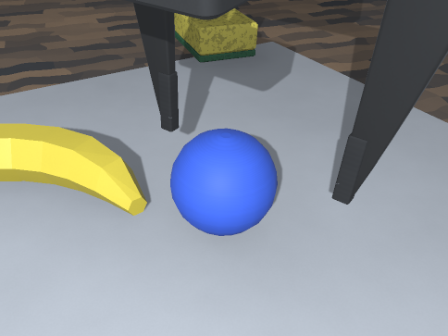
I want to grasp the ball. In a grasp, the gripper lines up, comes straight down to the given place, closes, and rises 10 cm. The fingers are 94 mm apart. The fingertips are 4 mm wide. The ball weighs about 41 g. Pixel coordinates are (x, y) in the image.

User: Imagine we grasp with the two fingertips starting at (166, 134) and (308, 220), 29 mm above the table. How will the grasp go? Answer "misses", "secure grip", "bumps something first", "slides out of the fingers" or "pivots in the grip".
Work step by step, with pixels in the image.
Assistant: Way in: clear.
The fingers overlap it by 22 mm from their tips.
Width at the pads: 48 mm
Once gripped, the pads press on it about 10° from head-on.
Weight: about 41 g
Center of mass: (223, 182), 4 mm horizontally from the middle of where it's gripped
The pads can hold that.
Answer: secure grip
